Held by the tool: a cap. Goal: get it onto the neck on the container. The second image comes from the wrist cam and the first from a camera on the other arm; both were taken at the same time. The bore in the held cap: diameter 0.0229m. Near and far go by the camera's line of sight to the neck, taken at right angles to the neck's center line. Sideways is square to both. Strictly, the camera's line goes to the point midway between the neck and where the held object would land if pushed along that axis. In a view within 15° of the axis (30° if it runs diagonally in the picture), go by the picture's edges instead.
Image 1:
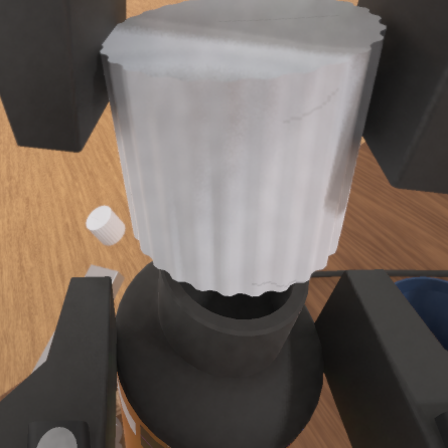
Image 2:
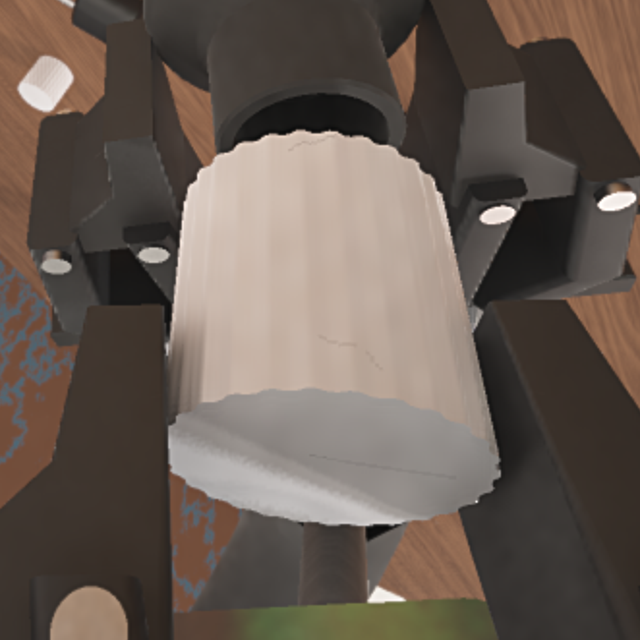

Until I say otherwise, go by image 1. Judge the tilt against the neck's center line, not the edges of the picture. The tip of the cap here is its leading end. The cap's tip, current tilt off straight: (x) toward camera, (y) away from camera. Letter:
x
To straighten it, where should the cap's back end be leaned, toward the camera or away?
It should be leaned toward the camera.
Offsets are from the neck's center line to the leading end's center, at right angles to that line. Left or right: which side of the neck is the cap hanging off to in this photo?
left
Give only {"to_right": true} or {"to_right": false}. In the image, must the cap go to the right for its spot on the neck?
{"to_right": true}
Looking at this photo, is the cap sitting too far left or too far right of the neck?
It's sitting too far left.
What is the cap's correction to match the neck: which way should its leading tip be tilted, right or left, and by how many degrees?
Left, 8 degrees
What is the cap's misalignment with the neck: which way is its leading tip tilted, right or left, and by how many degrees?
Right, 8 degrees
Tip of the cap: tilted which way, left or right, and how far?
8° to the right
